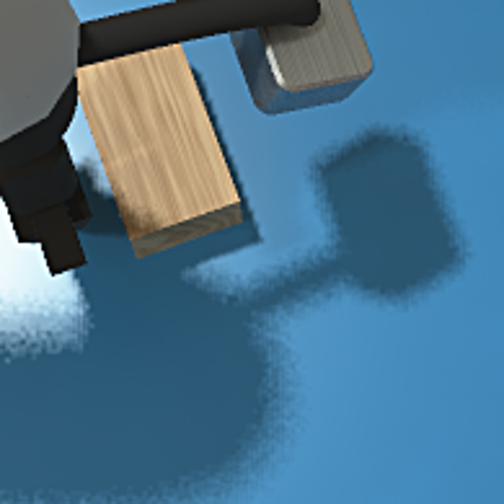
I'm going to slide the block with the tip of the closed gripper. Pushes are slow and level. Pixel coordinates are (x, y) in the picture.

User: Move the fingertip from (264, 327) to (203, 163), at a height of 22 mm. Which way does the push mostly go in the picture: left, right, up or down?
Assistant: up

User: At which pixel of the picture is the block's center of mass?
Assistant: (156, 145)

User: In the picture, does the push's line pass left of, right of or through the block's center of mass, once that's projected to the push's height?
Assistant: Right of it

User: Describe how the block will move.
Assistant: It slides, and turns counterclockwise by about 15° (seen from above).
